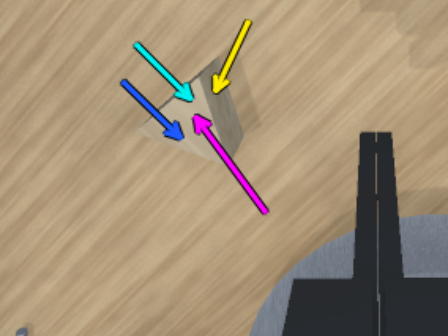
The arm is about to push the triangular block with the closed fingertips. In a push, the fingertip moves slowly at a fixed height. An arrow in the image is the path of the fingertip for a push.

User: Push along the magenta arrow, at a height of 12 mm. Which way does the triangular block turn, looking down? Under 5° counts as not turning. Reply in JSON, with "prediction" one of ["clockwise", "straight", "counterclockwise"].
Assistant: {"prediction": "counterclockwise"}
